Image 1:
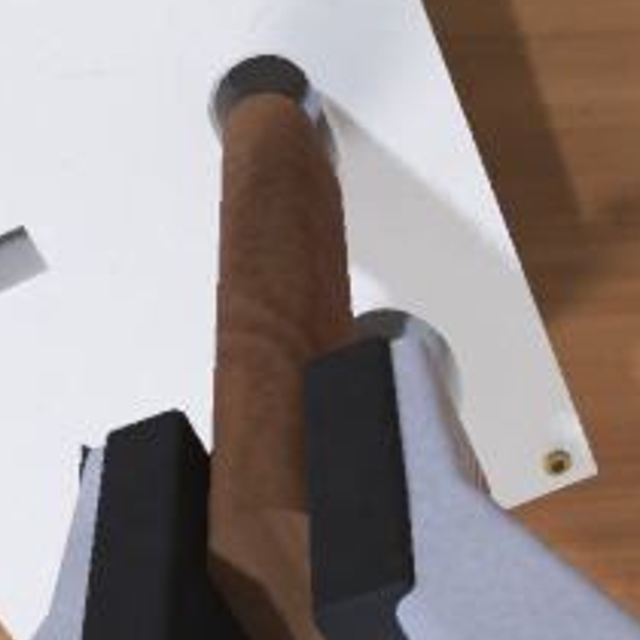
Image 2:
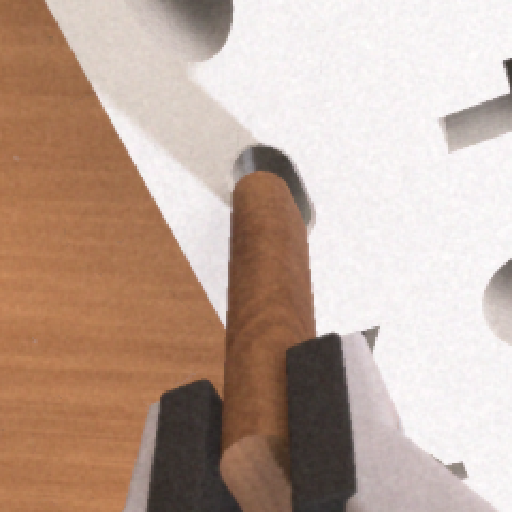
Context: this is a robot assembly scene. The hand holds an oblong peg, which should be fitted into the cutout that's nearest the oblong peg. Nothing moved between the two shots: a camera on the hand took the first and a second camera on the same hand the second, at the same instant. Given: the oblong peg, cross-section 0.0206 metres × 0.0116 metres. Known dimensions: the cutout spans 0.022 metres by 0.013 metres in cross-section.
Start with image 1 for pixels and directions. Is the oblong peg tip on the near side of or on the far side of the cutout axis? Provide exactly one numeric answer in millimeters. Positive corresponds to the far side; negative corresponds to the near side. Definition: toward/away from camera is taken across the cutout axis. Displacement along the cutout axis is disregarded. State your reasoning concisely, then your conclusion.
Image 1: tip at (283, 167), cutout at (279, 135)
Image 2: tip at (270, 218), cutout at (271, 197)
Let g be the gap along the axis, d the offset away from image 1's camera, and s the offset to the right in image 1
s ≈ -0.5 mm
In image 1 it looks 3.8 mm out along the axis: 0.42 g + 0.91 d = 3.8
In image 2 it looks 4.0 mm out along the axis: 0.48 g - 0.81 d + 0.34 s = 4.0
Solving: g = 8.8 mm, d = 0.1 mm
Answer: +0.1

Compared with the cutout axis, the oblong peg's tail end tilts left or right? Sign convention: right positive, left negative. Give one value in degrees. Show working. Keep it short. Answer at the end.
Tip at (283, 167)
50 mm back along its center line: (289, 401)
If it were straight, that would be at (338, 383)
The difference has a component of 52.2 px left
At about 9.9 px/mm, that's 52.2 / 9.9 = 5.3 mm
Its tail end leans asin(5.3 / 50) = 6° that way, so its tip points right
Answer: -6

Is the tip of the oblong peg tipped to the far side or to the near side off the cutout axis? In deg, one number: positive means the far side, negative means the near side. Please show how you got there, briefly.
Tip at (283, 167)
50 mm back along its center line: (289, 401)
If it were straight, that would be at (338, 383)
The difference has a component of 6.7 px to the far side
At about 8.17 px/mm, that's 6.7 / 8.17 = 0.8 mm
Its tail end leans asin(0.8 / 50) = 1° that way, so its tip points to the near side
Answer: -1
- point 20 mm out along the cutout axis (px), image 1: (297, 205)
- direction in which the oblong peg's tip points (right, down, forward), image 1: [0.00, -0.65, 0.76]
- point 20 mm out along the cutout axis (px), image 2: (262, 248)
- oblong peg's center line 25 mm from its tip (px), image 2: (271, 284)
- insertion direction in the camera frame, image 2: [0.10, -0.68, 0.73]
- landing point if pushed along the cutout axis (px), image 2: (273, 196)
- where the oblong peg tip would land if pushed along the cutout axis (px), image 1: (275, 137)
